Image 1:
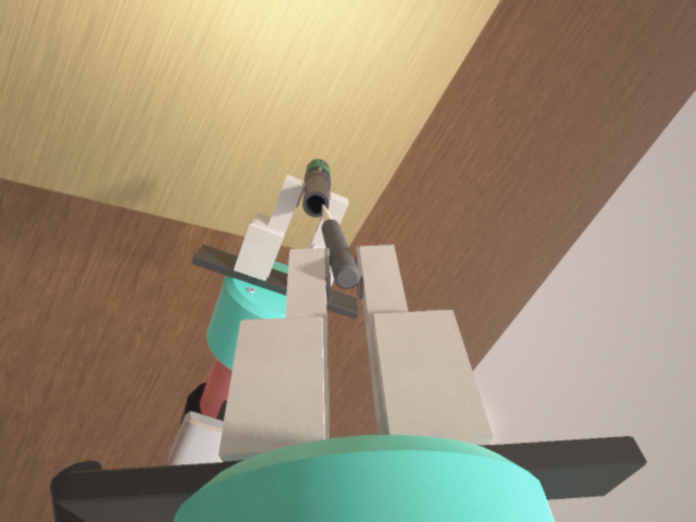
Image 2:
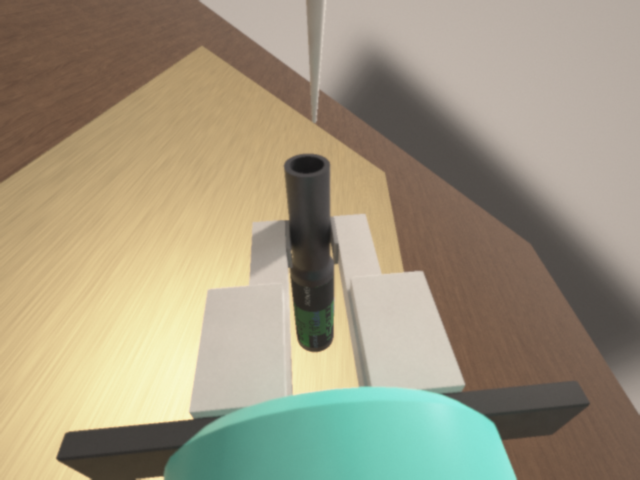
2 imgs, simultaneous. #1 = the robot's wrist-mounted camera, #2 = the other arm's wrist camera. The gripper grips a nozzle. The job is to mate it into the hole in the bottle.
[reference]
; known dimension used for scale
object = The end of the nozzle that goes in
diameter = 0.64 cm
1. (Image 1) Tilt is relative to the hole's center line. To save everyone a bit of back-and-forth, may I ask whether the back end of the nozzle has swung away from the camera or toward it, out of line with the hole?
Toward
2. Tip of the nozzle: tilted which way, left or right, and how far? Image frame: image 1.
4° to the left
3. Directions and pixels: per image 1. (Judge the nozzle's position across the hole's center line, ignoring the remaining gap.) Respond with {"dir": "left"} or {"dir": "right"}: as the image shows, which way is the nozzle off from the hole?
{"dir": "right"}
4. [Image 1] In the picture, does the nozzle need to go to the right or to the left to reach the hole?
It needs to go to the left.
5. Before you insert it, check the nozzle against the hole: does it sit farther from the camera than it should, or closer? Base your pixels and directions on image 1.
Closer
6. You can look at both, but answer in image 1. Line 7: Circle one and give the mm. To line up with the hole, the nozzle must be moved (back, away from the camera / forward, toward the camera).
Back, away from the camera, 3 mm
